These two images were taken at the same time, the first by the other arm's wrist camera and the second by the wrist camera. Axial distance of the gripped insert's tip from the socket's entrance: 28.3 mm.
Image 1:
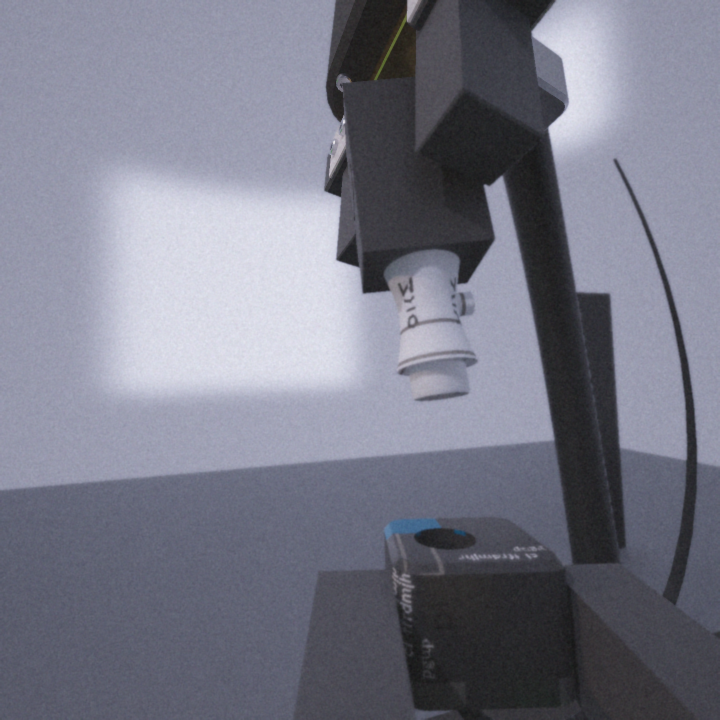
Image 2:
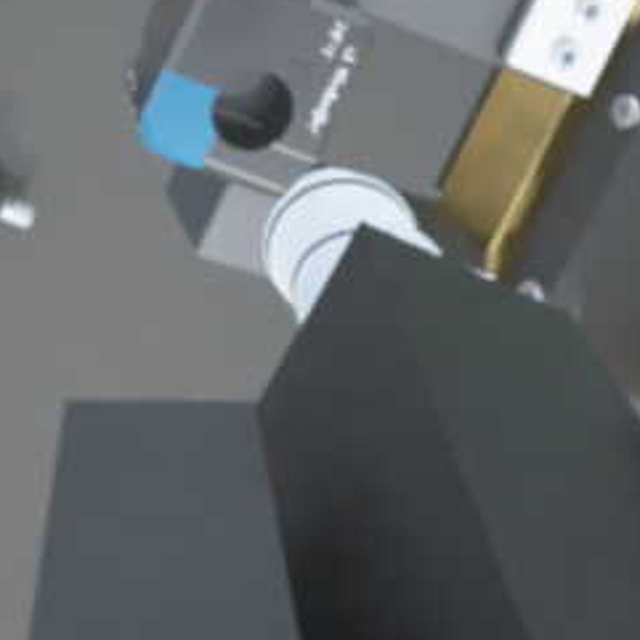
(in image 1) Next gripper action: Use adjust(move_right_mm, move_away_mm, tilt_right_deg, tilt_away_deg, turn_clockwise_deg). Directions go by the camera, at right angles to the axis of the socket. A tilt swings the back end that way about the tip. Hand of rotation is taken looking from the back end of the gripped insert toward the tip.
adjust(-0.7, 2.1, 6, -5, 0)
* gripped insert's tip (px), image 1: (441, 396)
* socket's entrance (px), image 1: (444, 538)
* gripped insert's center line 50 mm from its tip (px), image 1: (408, 189)
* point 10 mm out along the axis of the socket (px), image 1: (442, 486)
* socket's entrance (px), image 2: (252, 110)
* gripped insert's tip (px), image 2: (329, 213)
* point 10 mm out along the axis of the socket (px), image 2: (270, 140)
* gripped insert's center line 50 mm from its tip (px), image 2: (474, 627)
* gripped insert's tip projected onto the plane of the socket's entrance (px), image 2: (266, 114)
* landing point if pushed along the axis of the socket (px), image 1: (448, 541)

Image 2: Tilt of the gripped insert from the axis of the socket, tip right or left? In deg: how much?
right, 8 degrees

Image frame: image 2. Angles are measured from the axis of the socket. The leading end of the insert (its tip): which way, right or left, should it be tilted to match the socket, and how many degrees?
Left, 8°
